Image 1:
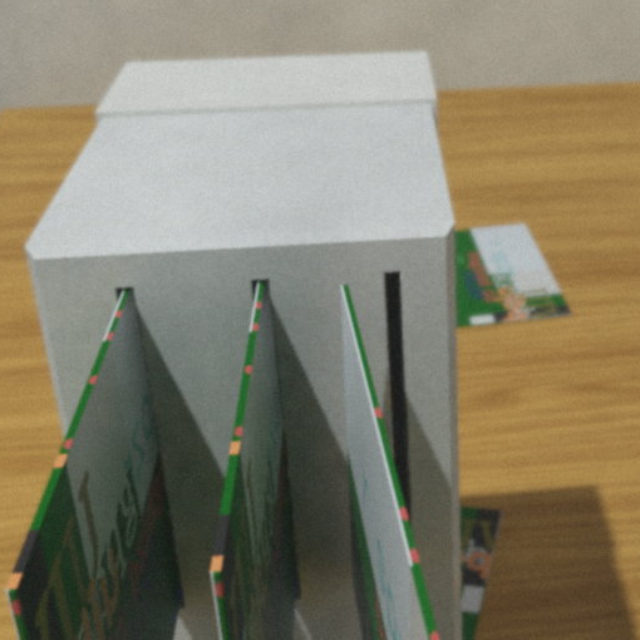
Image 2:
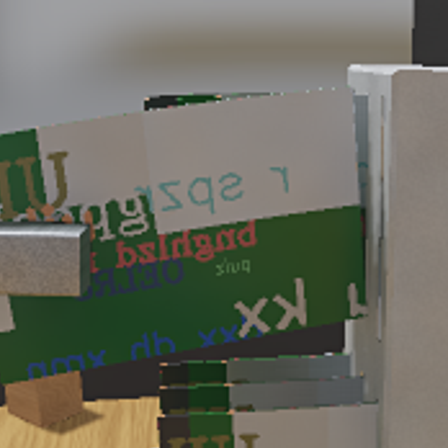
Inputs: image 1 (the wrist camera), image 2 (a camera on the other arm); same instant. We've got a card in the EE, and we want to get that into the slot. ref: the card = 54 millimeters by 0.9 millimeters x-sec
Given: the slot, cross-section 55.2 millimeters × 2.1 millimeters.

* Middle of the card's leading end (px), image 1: (350, 446)
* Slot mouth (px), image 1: (400, 442)
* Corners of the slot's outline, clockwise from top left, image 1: (384, 275), (400, 274), (413, 586), (399, 588)
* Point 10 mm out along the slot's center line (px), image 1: (403, 488)
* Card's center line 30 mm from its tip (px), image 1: (387, 623)
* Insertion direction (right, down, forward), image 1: [-0.12, -0.41, 0.91]
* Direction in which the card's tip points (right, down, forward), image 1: [-0.25, -0.47, 0.84]
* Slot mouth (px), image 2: (380, 221)
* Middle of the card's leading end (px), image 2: (359, 204)
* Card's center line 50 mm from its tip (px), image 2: (139, 238)
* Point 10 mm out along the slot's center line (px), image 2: (336, 222)
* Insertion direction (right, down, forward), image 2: [0.98, -0.05, 0.20]
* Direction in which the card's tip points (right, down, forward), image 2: [0.94, -0.19, 0.29]
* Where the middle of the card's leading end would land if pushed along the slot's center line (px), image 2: (374, 204)
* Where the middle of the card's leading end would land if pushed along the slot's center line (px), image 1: (350, 430)
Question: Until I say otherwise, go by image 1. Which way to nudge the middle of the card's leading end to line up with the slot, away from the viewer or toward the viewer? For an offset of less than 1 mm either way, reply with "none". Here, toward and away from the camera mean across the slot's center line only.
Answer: Away
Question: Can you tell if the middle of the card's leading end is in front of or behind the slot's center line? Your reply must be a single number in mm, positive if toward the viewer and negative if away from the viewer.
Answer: 2.5
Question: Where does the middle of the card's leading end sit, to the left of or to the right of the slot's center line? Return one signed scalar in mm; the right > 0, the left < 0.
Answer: -7.0
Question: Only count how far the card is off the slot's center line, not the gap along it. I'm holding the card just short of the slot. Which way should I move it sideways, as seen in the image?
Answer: Right.
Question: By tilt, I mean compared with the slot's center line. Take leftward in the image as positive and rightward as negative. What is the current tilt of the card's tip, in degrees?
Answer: 8°
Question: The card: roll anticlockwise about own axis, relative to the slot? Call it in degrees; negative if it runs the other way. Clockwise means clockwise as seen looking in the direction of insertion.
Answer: -1
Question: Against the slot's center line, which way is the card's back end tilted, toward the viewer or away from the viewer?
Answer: Away
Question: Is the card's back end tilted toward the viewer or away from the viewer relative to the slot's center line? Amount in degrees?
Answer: Away, 5 deg
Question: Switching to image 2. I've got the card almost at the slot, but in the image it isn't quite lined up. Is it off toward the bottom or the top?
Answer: top
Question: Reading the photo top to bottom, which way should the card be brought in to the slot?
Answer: Toward the bottom
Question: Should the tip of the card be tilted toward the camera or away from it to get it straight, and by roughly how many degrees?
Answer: Toward the camera, 7°
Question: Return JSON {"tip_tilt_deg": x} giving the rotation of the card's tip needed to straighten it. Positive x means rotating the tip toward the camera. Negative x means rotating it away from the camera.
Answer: {"tip_tilt_deg": 7}
